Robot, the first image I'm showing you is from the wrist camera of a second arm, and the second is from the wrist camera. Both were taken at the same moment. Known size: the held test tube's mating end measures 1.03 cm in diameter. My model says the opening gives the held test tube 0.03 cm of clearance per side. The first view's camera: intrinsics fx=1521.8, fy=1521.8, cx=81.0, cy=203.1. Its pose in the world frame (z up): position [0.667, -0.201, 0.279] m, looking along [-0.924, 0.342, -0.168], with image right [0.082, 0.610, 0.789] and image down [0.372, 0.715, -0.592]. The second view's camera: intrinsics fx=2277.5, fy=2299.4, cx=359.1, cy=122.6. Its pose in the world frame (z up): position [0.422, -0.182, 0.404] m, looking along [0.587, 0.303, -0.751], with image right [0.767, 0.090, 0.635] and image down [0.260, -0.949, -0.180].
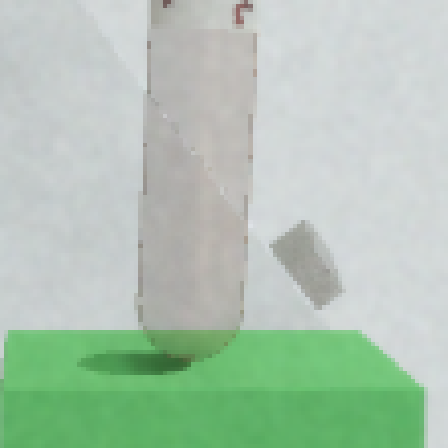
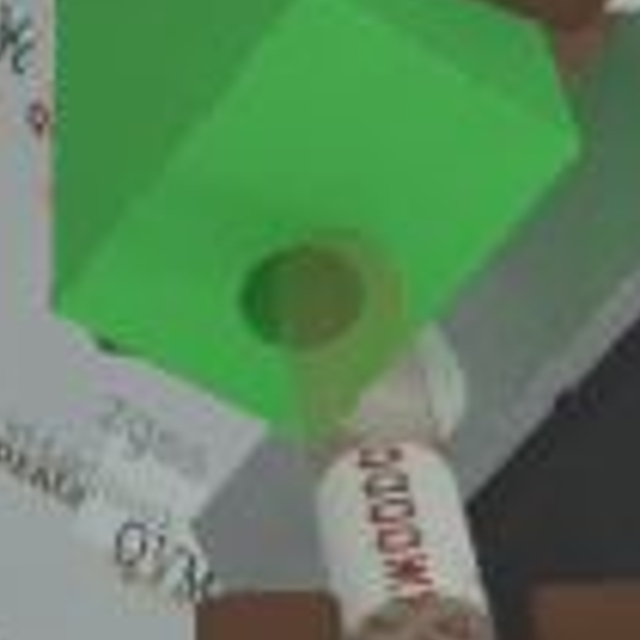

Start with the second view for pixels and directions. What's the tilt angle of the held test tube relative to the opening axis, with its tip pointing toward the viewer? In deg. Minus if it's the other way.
-1

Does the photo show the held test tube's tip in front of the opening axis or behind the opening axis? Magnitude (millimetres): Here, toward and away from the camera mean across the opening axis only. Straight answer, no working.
4.3 mm in front

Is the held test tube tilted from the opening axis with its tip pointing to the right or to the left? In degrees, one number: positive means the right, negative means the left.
-2

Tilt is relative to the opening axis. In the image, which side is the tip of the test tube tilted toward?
Left

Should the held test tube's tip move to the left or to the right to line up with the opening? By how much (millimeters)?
3.0 mm left

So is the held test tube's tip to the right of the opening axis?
yes
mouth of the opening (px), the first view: (135, 363)
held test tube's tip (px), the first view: (188, 359)
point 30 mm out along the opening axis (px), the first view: (136, 49)
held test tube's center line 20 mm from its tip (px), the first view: (197, 153)
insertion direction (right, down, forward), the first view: [0.00, 0.99, 0.10]
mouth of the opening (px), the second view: (301, 299)
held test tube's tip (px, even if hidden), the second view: (329, 254)
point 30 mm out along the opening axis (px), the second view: (334, 536)
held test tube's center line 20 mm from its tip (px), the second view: (362, 399)
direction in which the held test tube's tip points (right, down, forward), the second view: [-0.14, -0.51, 0.85]
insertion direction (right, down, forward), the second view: [-0.11, -0.53, 0.84]
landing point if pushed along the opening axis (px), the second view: (329, 253)
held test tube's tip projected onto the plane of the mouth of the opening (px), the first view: (188, 361)

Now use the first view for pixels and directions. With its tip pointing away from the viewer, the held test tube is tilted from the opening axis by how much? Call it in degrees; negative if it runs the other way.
1

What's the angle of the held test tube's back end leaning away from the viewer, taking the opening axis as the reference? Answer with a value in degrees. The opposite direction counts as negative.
-1

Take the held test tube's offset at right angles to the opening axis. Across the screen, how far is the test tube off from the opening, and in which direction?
5.1 mm to the right

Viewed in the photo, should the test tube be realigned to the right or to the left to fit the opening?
Left
